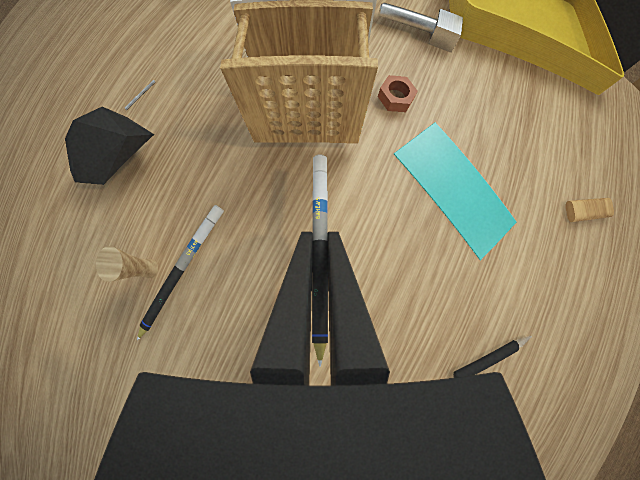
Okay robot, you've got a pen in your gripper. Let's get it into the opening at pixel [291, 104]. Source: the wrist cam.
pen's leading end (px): (319, 157)
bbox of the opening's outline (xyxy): [283, 100, 299, 108]
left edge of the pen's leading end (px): (314, 156)
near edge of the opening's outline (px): (291, 100)
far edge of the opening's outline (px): (291, 108)
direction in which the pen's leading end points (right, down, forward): [0.00, -0.97, 0.25]
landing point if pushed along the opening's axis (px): (320, 124)
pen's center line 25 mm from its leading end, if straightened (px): (319, 197)
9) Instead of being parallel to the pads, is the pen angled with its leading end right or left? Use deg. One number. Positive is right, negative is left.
0
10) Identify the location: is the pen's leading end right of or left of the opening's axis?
right
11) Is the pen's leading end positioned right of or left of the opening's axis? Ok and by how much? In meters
0.017 m right
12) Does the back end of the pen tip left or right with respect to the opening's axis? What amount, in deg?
1° right
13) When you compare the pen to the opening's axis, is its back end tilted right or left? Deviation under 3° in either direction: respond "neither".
neither
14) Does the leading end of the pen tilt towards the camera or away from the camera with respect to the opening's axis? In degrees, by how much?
7° away
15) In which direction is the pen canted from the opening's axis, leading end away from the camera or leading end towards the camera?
away
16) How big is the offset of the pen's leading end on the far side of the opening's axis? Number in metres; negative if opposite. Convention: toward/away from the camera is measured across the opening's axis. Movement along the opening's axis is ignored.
0.023
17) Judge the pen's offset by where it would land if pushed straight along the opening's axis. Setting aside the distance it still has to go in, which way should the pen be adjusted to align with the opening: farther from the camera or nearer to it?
Nearer
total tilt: 7°
